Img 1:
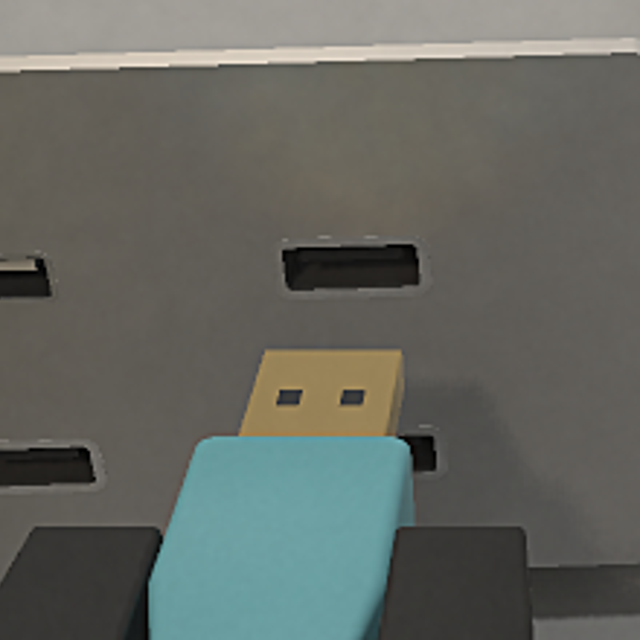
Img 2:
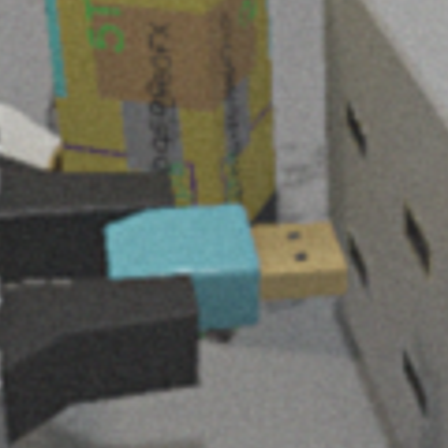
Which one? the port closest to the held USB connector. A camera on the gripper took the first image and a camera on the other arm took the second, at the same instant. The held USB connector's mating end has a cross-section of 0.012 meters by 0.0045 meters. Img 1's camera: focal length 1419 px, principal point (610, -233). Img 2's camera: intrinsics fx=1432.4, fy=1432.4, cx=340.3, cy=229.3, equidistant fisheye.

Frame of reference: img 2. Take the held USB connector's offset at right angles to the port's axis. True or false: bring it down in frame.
False
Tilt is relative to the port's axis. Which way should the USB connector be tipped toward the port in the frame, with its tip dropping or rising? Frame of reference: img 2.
rising
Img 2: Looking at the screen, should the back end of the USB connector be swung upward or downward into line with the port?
downward
